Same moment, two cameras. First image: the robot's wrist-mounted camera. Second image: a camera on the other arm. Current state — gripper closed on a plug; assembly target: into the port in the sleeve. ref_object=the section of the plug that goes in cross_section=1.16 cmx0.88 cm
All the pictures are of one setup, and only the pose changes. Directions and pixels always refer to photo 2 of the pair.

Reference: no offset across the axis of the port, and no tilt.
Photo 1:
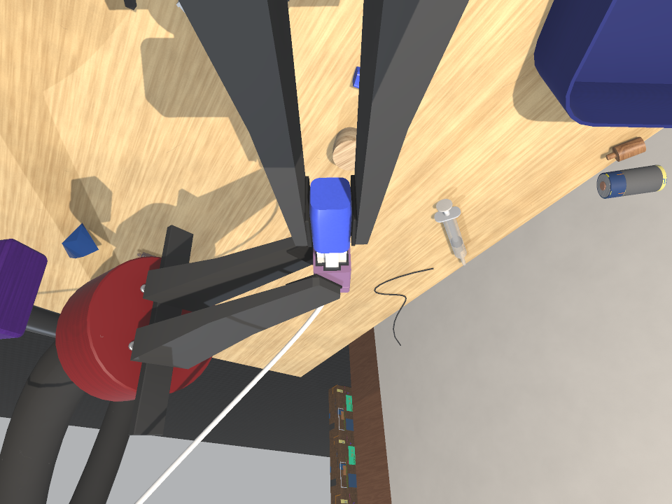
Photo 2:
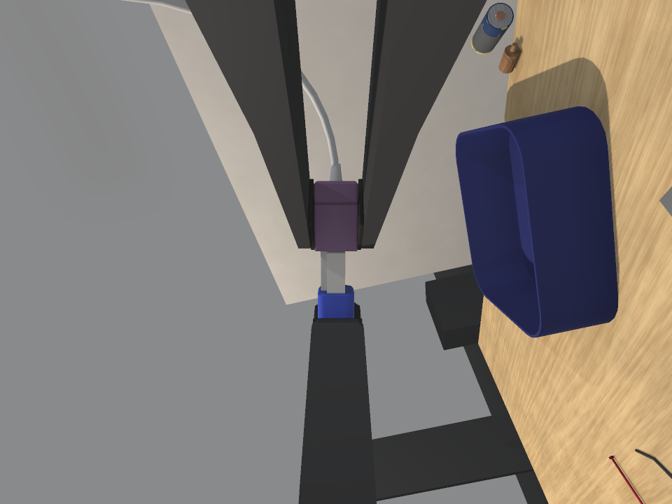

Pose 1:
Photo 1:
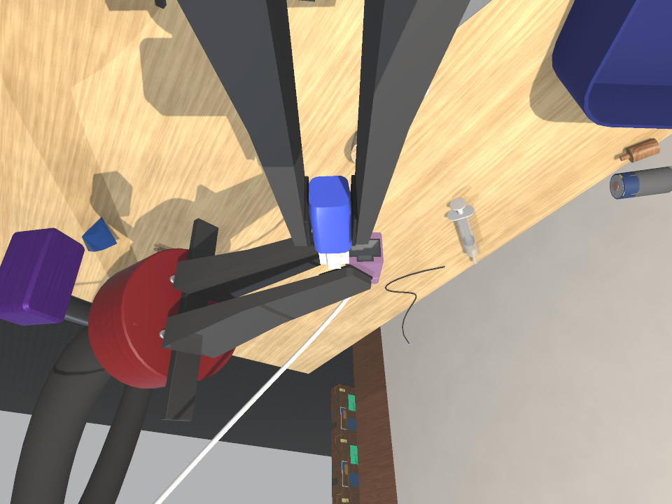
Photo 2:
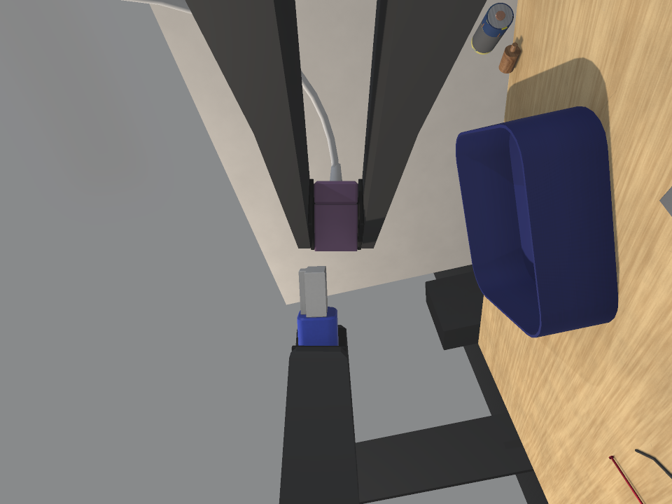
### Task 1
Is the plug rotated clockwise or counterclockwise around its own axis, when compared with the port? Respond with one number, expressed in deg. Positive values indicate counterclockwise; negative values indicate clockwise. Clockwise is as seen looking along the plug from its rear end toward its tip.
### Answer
1
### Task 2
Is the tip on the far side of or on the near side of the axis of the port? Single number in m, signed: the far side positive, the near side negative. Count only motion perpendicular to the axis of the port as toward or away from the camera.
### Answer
-0.013
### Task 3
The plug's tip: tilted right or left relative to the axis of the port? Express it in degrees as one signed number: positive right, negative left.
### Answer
-2
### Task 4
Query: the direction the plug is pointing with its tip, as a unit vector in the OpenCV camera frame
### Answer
[-0.04, -0.99, -0.14]

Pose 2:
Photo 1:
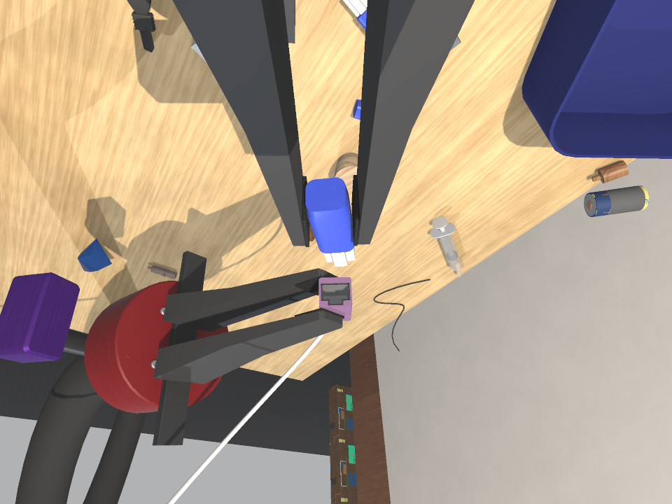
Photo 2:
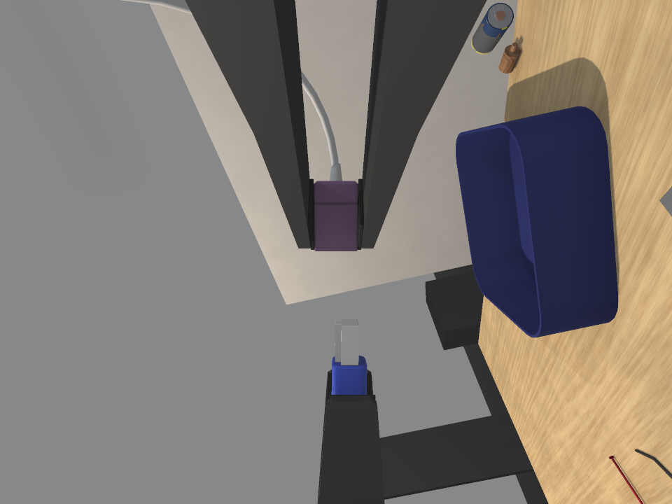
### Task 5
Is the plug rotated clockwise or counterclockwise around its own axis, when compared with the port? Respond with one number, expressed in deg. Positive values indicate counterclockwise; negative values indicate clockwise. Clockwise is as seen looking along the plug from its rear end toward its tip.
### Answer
0
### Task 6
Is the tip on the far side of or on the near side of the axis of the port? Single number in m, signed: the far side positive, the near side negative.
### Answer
0.003
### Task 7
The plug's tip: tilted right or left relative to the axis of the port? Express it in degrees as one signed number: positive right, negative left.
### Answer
0
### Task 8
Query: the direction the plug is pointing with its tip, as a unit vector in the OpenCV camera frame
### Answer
[0.01, -1.00, -0.06]
